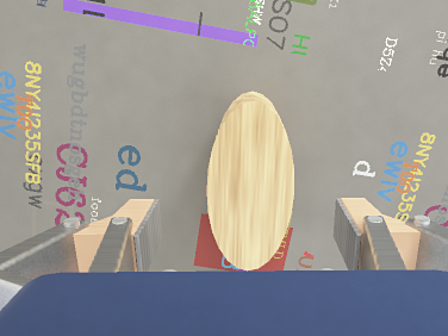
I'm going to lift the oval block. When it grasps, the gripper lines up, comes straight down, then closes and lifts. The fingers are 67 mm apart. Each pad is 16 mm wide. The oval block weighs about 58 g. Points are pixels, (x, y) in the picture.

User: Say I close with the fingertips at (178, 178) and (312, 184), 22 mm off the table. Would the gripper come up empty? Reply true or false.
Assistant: false
